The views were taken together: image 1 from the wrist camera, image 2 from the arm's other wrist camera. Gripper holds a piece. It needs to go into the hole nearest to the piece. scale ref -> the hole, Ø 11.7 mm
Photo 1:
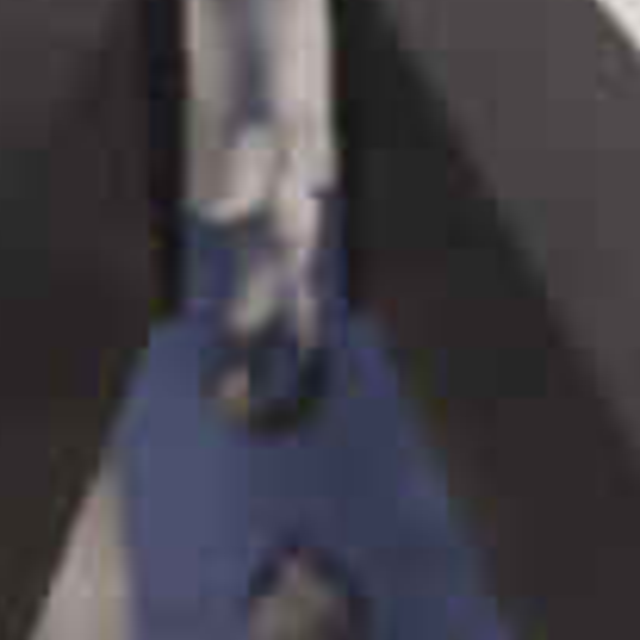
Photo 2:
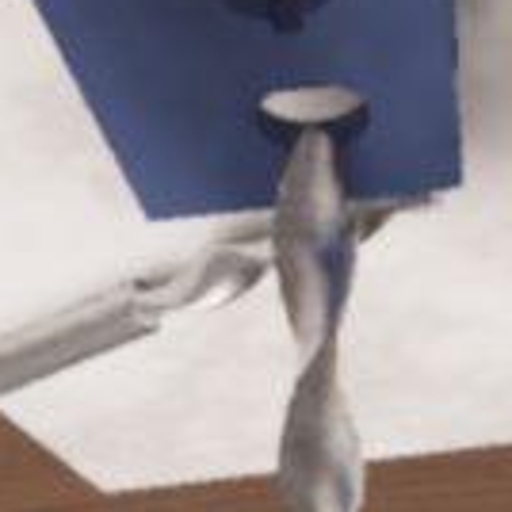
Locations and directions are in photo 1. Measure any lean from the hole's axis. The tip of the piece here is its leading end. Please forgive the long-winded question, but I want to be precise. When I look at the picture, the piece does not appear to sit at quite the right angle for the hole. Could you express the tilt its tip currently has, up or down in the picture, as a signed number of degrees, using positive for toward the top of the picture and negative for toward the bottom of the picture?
-8°

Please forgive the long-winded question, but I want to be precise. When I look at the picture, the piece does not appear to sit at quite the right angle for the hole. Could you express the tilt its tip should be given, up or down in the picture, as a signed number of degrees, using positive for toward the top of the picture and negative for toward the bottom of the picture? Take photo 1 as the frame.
+8°

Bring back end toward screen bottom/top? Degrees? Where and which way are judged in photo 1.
Toward screen bottom, 8°
